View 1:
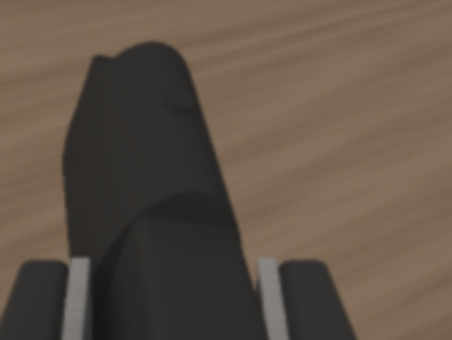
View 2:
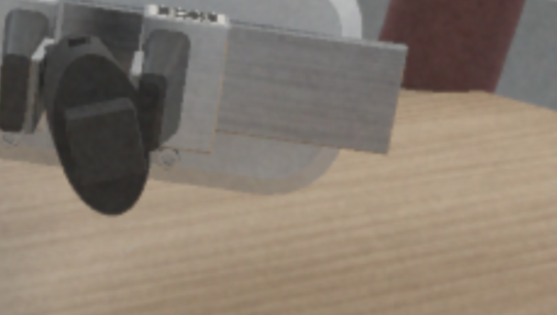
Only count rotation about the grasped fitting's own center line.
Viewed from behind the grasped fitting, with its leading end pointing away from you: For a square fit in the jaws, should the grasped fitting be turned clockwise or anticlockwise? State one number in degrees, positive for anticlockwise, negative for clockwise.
18
